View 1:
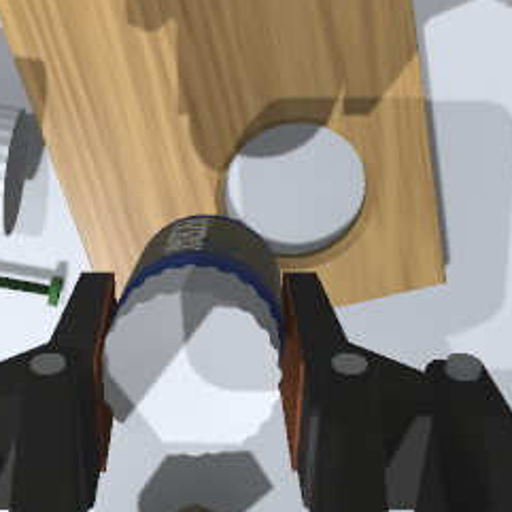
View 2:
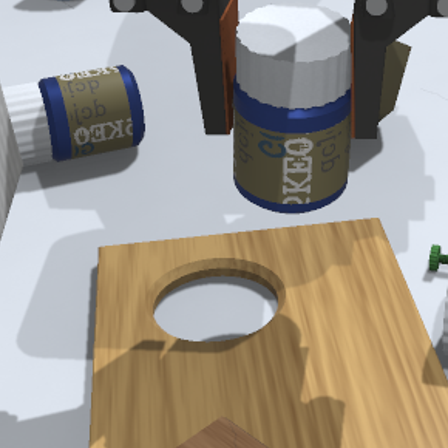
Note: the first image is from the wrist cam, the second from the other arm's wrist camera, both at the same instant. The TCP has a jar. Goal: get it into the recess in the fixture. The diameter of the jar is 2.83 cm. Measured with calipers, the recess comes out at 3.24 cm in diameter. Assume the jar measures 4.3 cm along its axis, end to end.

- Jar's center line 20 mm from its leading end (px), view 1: [200, 319]

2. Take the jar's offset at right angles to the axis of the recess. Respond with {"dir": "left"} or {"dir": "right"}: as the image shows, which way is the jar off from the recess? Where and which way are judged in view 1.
{"dir": "left"}
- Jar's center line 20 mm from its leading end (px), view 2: [292, 115]
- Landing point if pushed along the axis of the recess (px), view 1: [207, 218]
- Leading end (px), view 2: [290, 182]
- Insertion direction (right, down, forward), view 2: [0.02, 0.90, 0.43]
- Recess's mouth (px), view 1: [295, 197]
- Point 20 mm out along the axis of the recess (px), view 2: [210, 231]
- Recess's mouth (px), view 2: [215, 297]

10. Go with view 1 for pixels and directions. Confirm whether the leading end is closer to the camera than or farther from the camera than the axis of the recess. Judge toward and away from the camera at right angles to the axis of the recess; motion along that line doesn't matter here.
Farther

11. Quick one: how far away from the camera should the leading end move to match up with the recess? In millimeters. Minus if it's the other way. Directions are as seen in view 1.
-1.8
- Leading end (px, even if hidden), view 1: [208, 282]

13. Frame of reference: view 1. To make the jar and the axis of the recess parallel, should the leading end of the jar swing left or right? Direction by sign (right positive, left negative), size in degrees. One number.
-3

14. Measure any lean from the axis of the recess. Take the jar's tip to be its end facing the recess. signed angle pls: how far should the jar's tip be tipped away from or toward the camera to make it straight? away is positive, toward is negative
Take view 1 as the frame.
-9°

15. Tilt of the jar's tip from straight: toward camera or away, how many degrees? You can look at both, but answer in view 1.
Away, 9°
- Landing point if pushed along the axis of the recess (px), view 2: [294, 288]
